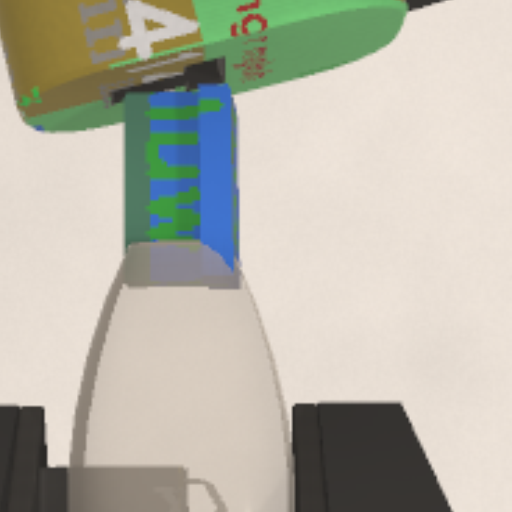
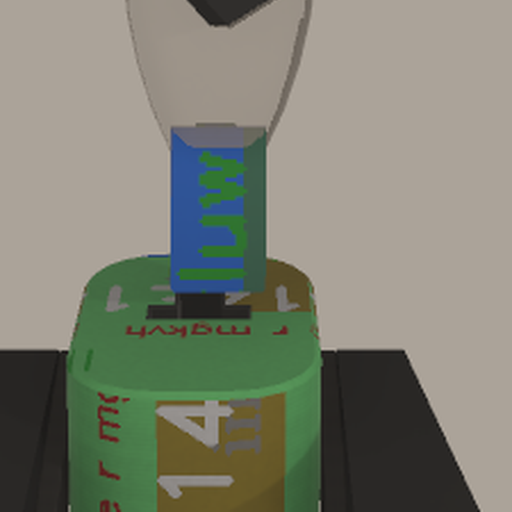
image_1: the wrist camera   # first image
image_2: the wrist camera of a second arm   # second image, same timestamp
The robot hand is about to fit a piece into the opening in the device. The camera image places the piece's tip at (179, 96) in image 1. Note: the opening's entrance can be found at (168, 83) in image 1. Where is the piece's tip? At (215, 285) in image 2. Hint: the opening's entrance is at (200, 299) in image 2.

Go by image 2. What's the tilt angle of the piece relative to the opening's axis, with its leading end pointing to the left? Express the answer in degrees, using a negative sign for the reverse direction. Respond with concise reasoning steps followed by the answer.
Leading end at (215, 285)
20 mm back along its center line: (217, 90)
If it were straight, that would be at (215, 97)
The difference has a component of 2.2 px to the right
At about 9.83 px/mm, that's 2.2 / 9.83 = 0.2 mm
Its tail end leans asin(0.2 / 20) = 1° that way, so its leading end points to the left
=> 1

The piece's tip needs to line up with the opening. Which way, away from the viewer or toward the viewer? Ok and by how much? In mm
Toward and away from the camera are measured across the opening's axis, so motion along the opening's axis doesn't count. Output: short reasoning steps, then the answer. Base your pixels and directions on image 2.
Image 2: leading end at (215, 285), opening at (200, 299)
Image 1: leading end at (179, 96), opening at (168, 83)
Let g be the gap along the axis, d the offset away from image 2's camera, and s the offset to the right in image 2
s ≈ 1.6 mm
In image 2 it looks 1.3 mm out along the axis: 0.93 g + 0.38 d = 1.3
In image 1 it looks 0.7 mm across the axis (right is positive): -1.0 d = 0.7
Solving: g = 1.7 mm, d = -0.7 mm
=> Away, 0.7 mm

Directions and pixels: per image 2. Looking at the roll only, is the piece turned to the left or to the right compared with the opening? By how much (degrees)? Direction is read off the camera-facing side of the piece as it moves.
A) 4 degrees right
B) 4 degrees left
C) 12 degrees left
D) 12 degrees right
A

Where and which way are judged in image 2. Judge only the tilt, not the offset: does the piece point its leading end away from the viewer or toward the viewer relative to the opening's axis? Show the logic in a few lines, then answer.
If it were straight, the piece would be seen about 68° from end-on
It's seen about 82° from end-on
Its tail end leans 82 - 68 = 14° away from the viewer, so its leading end points toward the viewer
=> Toward
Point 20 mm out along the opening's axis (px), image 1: (224, 303)
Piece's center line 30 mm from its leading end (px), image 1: (183, 446)
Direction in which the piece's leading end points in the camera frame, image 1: [-0.01, -0.96, 0.28]
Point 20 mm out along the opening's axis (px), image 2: (199, 112)
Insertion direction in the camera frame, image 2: [0.00, 0.98, 0.19]
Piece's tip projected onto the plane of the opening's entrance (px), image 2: (215, 301)
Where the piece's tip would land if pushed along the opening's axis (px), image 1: (175, 78)
